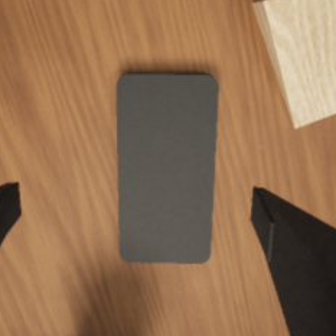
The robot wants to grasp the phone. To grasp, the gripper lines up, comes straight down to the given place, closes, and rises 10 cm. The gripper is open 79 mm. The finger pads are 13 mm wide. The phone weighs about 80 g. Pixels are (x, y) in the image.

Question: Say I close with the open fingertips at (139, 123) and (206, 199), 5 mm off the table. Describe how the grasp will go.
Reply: A finger hits the phone on the way in.
